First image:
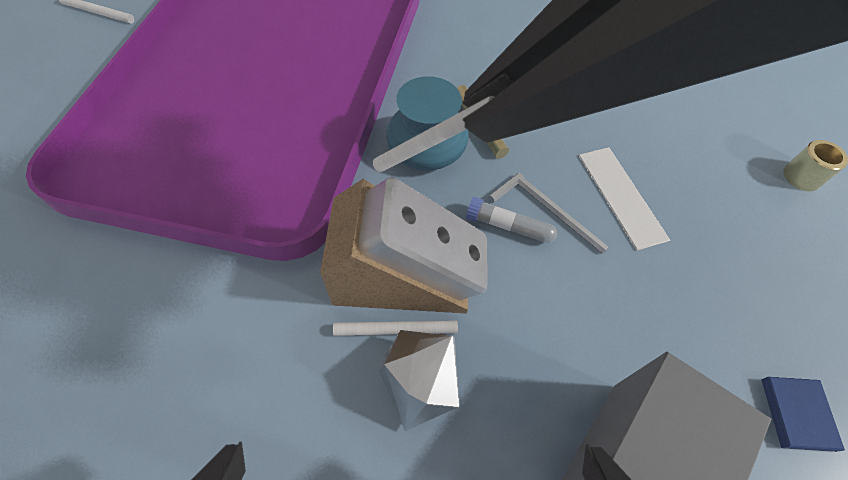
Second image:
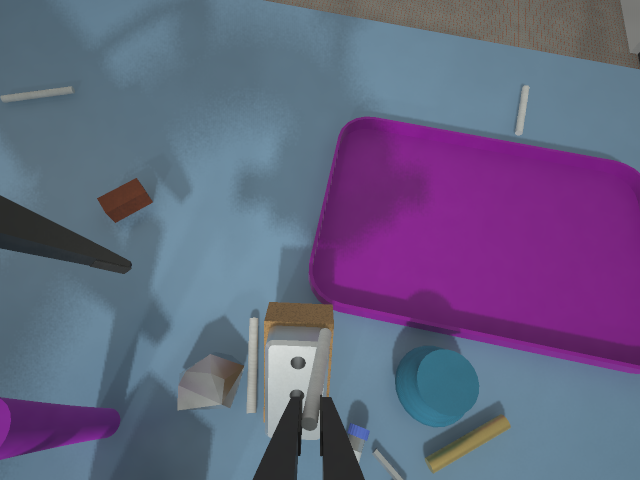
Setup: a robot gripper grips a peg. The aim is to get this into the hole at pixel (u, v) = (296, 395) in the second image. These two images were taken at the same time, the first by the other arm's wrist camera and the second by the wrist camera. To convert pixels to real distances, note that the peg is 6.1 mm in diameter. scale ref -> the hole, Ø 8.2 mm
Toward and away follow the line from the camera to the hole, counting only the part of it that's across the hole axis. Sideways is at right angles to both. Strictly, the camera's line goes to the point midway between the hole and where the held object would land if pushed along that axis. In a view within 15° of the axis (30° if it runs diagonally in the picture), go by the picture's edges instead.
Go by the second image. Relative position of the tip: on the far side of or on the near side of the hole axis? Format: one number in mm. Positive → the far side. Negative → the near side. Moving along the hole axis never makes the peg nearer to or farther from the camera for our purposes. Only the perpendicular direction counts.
-41.1

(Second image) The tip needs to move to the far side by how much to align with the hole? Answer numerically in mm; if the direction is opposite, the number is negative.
+41.1

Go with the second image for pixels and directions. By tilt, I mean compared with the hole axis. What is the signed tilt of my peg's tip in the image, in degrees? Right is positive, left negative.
7°

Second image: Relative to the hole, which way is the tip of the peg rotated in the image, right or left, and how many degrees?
Right, 7 degrees

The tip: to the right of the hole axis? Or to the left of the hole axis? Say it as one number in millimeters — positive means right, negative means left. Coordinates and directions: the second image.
+14.1

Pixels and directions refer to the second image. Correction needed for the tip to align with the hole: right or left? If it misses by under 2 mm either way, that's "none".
left
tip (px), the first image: (378, 164)
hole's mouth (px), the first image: (443, 235)
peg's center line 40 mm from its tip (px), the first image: (450, 127)
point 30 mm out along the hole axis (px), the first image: (497, 210)
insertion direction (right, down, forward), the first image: [-0.70, 0.33, 0.63]
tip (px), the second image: (325, 333)
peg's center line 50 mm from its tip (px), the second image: (312, 405)
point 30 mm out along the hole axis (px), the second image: (293, 440)
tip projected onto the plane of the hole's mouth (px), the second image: (325, 331)
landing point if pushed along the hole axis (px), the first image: (375, 167)

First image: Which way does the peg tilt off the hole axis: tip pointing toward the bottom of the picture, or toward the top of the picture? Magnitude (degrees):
up, 5°

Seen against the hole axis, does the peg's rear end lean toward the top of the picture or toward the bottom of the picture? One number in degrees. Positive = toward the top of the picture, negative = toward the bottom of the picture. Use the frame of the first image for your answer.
-5

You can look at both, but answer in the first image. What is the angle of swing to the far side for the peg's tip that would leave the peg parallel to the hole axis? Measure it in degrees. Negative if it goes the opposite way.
-5

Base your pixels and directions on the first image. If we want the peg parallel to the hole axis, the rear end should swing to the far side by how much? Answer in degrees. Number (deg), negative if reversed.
+5
